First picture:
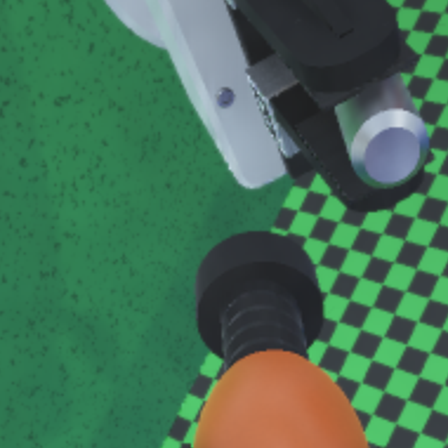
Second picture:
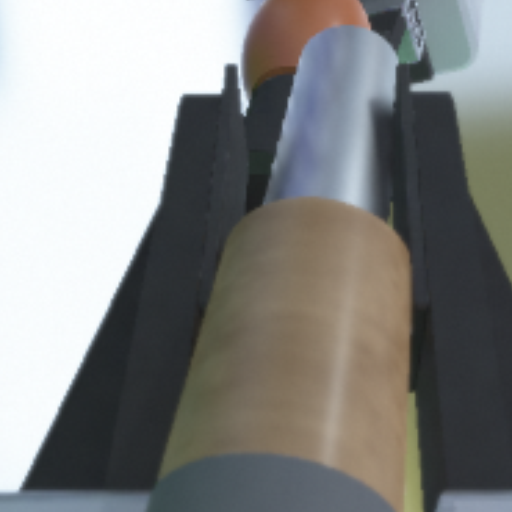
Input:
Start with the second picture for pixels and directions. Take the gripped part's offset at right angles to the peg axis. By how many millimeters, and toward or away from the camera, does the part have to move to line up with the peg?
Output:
32.7 mm toward the camera.
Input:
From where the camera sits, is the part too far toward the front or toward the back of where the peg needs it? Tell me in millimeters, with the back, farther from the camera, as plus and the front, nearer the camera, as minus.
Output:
+32.7 mm
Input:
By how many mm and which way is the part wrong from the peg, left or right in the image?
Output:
7.8 mm left
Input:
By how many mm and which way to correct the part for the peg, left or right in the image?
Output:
7.8 mm right
